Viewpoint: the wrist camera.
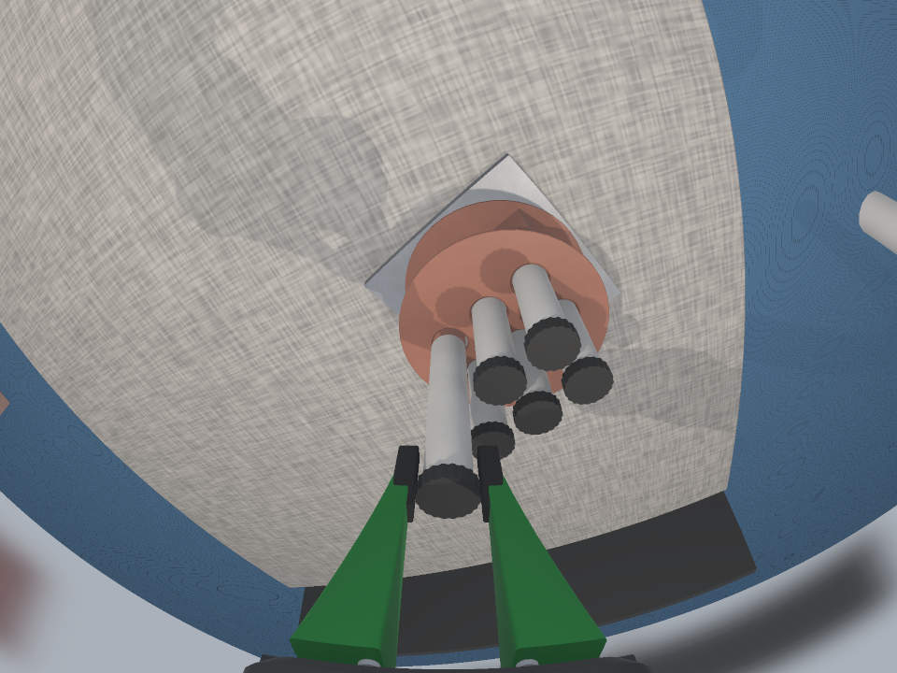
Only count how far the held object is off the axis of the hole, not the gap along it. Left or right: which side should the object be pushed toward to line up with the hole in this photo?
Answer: right
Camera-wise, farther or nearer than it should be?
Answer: Nearer
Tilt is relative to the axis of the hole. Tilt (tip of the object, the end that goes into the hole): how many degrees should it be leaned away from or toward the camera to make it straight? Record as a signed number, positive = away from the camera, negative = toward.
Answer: -7°
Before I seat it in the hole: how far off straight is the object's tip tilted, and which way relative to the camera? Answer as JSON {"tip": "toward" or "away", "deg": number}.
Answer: {"tip": "away", "deg": 7}
